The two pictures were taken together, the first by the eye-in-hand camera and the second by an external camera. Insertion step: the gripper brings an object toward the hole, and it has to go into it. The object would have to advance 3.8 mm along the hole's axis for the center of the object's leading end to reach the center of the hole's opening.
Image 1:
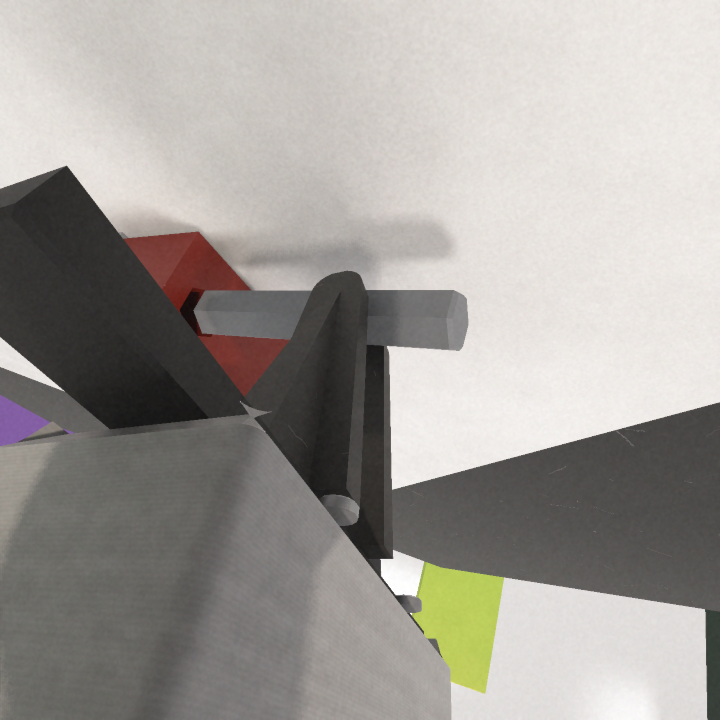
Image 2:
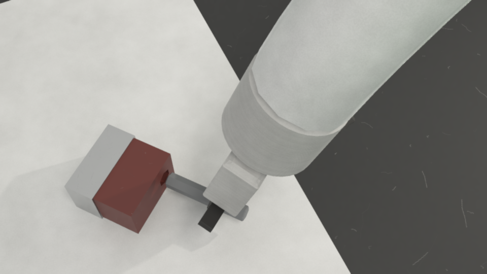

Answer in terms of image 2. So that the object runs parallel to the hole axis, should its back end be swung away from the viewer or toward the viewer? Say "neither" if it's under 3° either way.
neither
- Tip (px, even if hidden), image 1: (211, 313)
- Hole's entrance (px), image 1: (202, 313)
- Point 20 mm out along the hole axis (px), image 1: (254, 314)
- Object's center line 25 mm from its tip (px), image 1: (280, 315)
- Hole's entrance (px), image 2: (164, 177)
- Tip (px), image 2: (168, 179)
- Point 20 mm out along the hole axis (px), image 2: (185, 187)
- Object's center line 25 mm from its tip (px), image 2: (194, 191)
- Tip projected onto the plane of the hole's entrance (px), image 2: (164, 177)
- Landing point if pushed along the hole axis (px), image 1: (201, 312)

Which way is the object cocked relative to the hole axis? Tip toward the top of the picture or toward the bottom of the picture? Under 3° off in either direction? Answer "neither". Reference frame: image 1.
neither

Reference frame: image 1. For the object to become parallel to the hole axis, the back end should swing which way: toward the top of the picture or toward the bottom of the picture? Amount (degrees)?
0°
